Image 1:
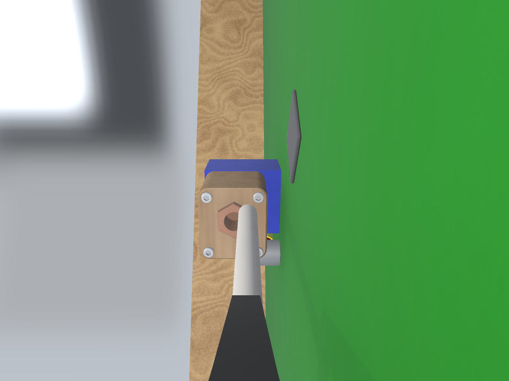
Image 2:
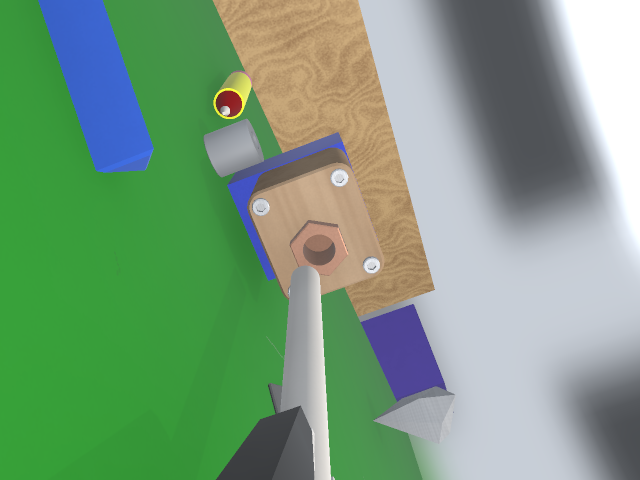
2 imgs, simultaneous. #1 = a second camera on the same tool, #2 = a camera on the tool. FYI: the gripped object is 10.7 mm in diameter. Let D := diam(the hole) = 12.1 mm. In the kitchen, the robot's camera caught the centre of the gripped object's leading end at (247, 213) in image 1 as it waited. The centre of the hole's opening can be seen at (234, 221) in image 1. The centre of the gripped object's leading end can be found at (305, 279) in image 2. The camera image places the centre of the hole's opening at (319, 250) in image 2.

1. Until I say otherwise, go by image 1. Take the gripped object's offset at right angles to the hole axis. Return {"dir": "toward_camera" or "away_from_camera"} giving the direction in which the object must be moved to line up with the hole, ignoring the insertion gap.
{"dir": "away_from_camera"}
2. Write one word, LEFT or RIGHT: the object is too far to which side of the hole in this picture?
RIGHT
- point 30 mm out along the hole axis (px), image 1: (231, 243)
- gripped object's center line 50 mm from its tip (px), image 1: (247, 252)
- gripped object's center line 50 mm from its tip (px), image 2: (304, 342)
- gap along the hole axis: 5 mm
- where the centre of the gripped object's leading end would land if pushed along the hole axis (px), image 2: (305, 274)
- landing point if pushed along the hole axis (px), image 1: (247, 210)
